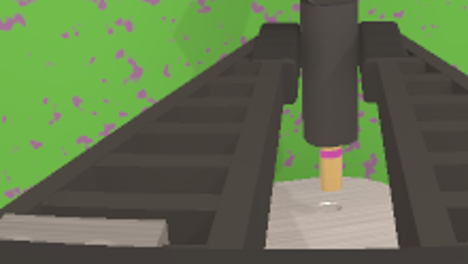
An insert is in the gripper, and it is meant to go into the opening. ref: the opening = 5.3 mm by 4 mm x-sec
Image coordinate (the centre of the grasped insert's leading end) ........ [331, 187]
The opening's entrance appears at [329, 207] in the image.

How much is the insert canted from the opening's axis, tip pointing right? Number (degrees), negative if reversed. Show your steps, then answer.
Tip at [331, 187]
30 mm back along its center line: [329, 55]
If it were straight, that would be at [337, 54]
The difference has a component of 7.1 px left
At about 4.97 px/mm, that's 7.1 / 4.97 = 1.4 mm
Its tail end leans asin(1.4 / 30) = 3° that way, so its tip points right
=> +3
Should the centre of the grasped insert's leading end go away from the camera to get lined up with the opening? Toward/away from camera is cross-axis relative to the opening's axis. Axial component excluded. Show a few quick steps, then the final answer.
Tip at [331, 187], opening at [329, 207]
Gap along the axis ≈ 7.5 mm
Pushed straight in, it lands at [329, 218]
Its miss has a component of 10.7 px toward the camera
Scale that way ≈ 2.17 px/mm
Offset = 10.7 / 2.17 = 4.9 mm
=> yes
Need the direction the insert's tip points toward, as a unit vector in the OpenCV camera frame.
[0.01, 0.95, 0.30]
